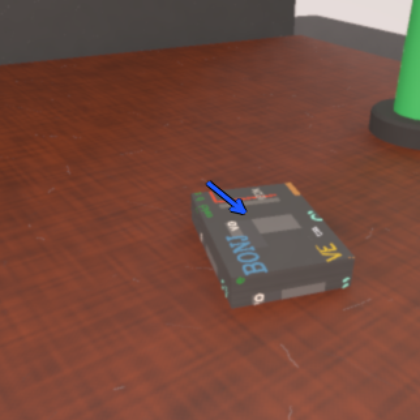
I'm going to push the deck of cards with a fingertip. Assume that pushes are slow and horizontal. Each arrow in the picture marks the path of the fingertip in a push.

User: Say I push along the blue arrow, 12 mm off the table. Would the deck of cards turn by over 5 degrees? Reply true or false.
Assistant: false

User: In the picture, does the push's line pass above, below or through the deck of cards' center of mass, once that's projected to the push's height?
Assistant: Through it

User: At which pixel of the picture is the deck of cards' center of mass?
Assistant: (265, 236)

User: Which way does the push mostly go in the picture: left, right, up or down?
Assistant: right
